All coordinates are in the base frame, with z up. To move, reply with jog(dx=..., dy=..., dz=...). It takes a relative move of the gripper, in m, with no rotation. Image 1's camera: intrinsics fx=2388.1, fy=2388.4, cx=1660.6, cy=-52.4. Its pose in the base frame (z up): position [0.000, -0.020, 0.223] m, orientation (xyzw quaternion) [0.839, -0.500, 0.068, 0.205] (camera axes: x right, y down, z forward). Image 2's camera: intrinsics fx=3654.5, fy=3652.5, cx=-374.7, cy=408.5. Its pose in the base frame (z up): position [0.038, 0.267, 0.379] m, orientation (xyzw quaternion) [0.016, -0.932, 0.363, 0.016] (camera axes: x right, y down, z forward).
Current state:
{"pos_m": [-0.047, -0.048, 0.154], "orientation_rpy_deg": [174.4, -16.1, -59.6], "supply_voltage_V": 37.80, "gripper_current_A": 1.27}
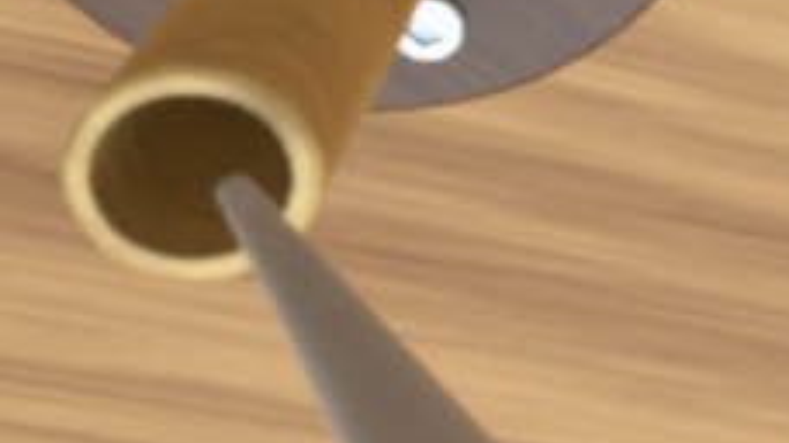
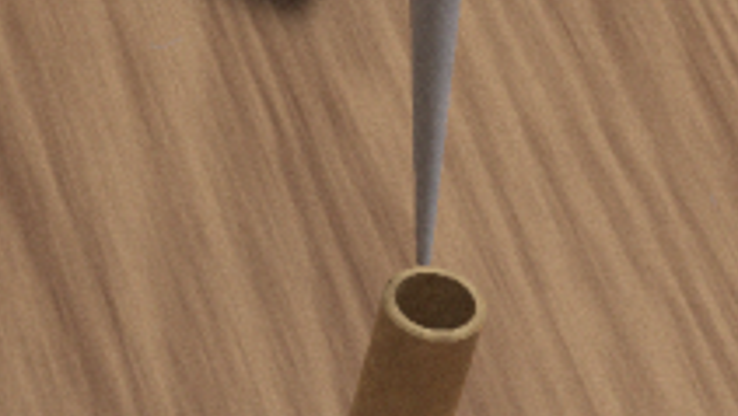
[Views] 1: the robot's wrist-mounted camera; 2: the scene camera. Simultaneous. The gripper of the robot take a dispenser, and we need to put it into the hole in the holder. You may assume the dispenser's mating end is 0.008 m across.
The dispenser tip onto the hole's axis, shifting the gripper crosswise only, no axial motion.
jog(dx=-0.002, dy=0.002, dz=0.000)
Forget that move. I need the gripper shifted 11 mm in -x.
jog(dx=-0.011, dy=0.000, dz=0.000)
